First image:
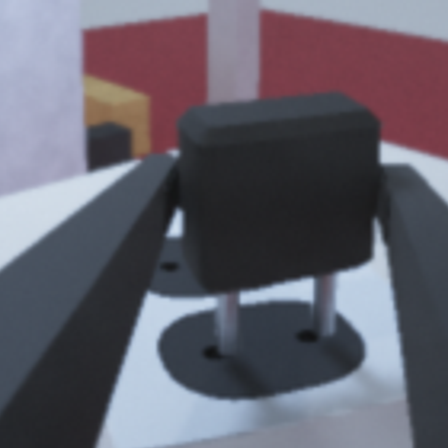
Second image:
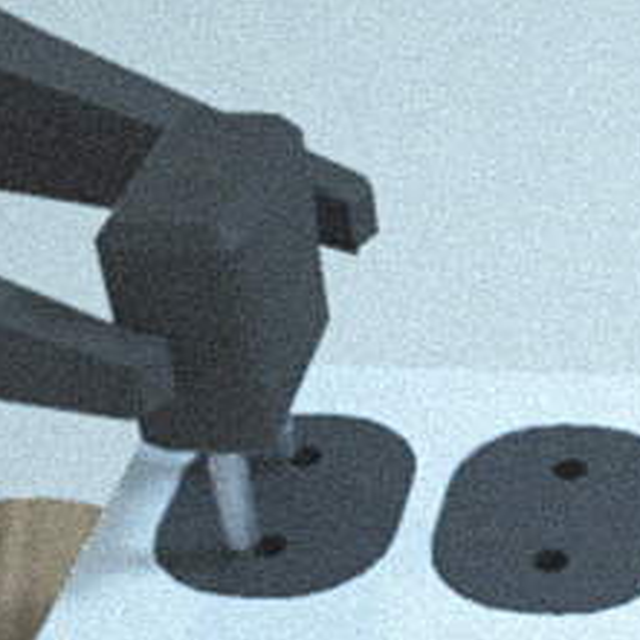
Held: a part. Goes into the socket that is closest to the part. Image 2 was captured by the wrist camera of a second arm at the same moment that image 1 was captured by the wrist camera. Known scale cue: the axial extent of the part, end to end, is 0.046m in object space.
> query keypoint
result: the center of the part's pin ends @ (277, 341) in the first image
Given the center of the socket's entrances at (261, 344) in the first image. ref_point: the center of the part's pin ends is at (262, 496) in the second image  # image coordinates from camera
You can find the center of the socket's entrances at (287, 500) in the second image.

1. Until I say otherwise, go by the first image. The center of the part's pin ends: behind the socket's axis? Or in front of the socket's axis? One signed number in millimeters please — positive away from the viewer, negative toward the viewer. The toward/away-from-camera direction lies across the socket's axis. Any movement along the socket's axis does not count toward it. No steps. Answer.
-2
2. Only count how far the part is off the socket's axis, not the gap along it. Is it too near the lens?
Yes
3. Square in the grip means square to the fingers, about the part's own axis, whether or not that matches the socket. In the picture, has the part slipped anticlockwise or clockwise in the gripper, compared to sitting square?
anticlockwise
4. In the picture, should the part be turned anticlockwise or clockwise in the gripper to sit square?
clockwise
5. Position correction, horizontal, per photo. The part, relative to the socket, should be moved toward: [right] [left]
Left
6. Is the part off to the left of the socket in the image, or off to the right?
It's off to the right.
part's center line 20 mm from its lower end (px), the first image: (278, 249)
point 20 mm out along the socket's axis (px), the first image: (264, 253)
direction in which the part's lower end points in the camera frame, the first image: [0.00, 0.97, 0.23]
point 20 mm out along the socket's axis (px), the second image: (263, 371)
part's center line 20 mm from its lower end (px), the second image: (237, 364)
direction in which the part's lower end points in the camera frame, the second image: [0.03, 0.76, 0.65]
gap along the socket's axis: 2 mm
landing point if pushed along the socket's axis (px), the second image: (264, 508)
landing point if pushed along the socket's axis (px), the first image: (276, 350)
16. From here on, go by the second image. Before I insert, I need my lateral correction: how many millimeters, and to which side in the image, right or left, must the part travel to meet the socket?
3 mm, right
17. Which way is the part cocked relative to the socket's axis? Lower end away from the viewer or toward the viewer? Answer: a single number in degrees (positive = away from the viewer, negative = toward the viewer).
-1
